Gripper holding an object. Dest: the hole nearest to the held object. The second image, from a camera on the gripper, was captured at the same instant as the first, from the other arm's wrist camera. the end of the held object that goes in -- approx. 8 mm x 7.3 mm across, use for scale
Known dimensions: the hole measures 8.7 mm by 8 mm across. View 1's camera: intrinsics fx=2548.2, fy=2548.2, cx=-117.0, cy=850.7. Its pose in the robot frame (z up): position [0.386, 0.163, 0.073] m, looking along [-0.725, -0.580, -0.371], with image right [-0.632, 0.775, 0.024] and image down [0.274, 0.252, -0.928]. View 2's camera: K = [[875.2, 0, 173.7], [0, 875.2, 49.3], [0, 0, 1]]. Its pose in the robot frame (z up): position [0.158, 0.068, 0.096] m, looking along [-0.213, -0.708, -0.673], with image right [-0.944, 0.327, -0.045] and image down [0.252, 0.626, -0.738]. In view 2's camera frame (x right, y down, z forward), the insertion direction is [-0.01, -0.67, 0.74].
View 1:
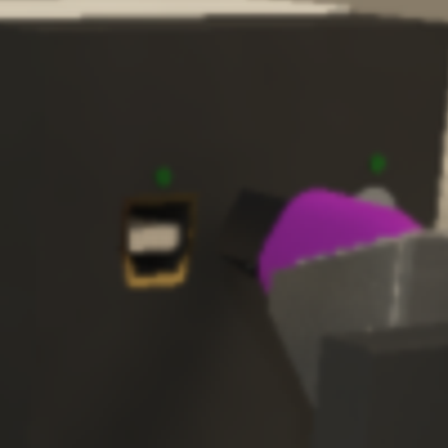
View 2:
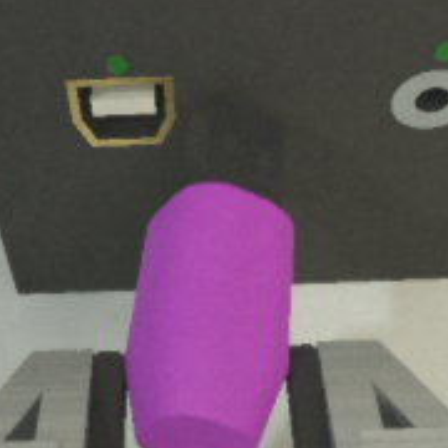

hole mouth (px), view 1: [157, 240]

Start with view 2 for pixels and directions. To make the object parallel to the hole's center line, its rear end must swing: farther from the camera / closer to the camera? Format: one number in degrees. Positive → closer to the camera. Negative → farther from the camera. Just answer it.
0.7
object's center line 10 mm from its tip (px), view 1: [298, 249]
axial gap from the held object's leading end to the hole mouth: 2.6 mm

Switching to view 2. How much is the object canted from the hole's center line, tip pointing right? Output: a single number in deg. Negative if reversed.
8.3

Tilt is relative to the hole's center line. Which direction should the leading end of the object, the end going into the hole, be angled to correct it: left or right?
left
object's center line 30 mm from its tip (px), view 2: [197, 426]
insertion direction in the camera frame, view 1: [-0.54, -0.33, 0.78]
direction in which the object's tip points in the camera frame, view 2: [0.13, -0.68, 0.72]
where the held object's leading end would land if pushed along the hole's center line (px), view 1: [234, 232]

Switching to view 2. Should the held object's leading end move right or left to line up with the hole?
left

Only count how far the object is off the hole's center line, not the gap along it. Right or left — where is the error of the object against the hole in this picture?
Right
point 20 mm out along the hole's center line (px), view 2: [116, 284]
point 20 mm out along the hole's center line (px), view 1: [277, 266]

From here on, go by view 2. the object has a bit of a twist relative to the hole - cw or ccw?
cw
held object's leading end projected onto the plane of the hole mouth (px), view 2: [229, 106]
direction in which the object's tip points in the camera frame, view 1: [-0.41, -0.35, 0.84]
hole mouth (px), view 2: [123, 112]
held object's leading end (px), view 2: [231, 125]
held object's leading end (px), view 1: [249, 235]
